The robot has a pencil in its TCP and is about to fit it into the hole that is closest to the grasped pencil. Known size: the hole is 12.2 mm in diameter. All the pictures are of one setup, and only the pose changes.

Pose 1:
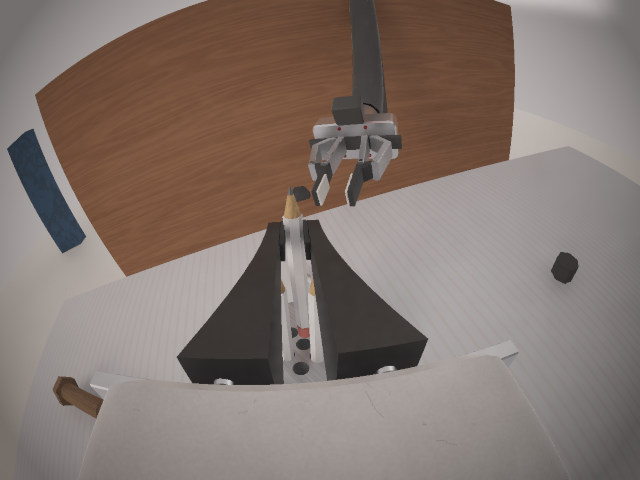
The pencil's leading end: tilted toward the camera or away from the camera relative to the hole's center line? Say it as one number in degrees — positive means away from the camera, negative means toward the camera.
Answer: 1
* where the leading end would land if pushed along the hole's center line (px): (306,344)

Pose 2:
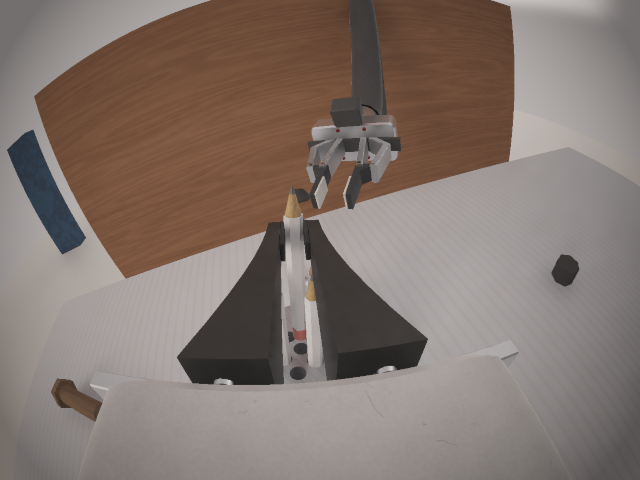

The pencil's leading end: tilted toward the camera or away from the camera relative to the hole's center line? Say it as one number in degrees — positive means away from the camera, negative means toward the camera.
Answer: 0
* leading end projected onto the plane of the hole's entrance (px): (301,348)

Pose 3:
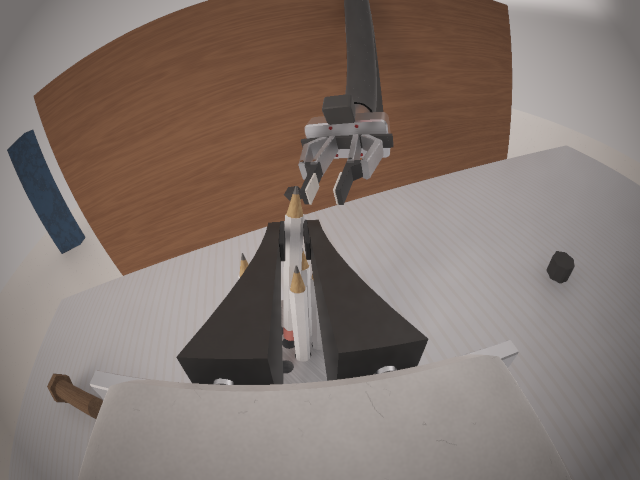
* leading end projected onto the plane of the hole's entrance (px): (291,346)
